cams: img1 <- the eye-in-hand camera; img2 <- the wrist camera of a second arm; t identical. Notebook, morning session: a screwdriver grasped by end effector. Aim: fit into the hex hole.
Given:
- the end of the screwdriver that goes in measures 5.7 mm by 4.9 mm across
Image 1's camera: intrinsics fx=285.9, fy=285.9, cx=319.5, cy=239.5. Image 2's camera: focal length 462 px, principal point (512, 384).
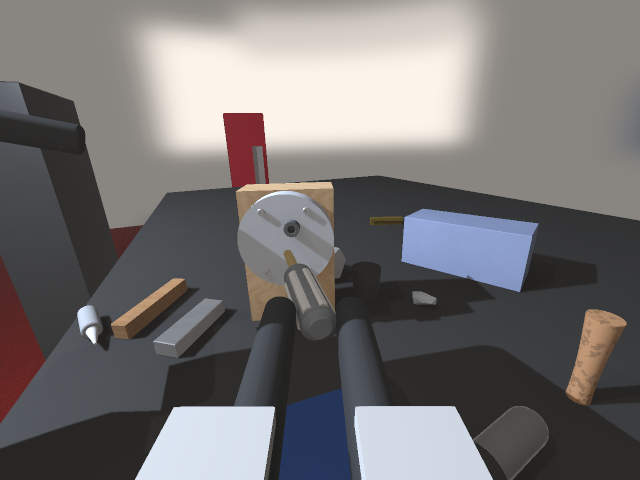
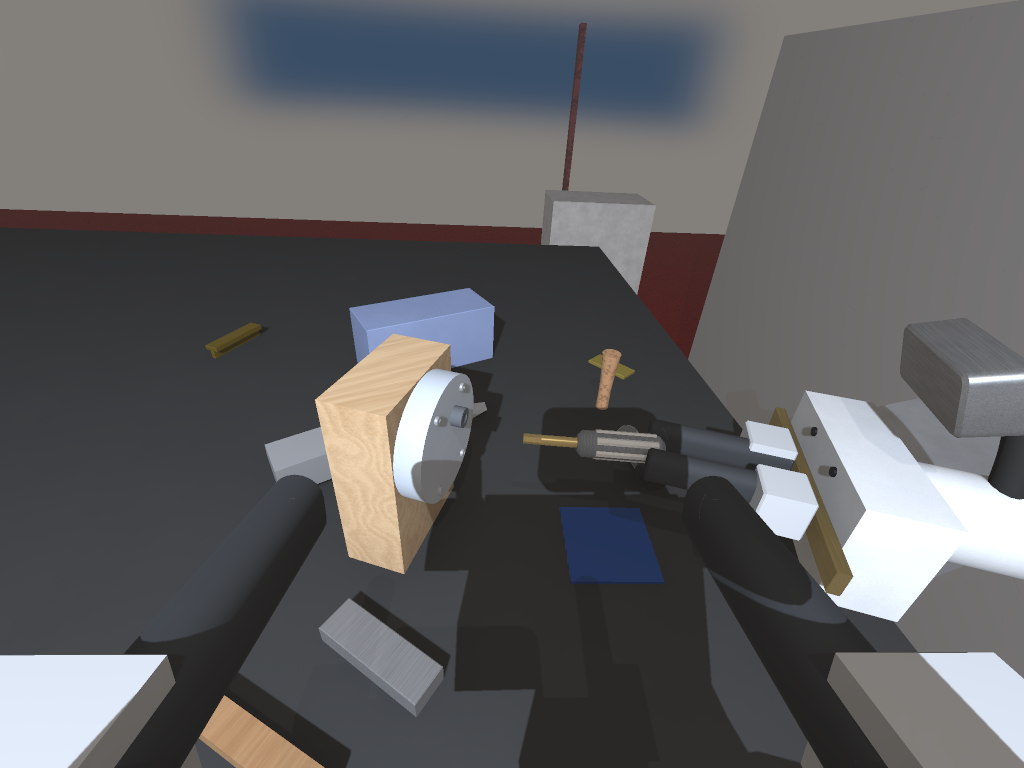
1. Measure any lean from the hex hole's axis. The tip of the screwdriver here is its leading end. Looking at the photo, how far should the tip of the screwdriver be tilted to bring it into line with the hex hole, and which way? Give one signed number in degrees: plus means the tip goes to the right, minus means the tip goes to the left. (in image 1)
14°
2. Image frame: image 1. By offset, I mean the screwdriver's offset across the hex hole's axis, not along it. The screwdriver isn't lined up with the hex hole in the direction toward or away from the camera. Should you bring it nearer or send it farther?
Nearer
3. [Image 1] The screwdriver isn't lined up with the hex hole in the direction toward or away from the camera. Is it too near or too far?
Too far
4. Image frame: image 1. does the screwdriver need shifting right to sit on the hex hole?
no
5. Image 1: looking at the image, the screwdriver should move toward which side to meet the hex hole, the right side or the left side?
the left side
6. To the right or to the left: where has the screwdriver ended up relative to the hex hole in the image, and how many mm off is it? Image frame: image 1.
To the right, 2 mm
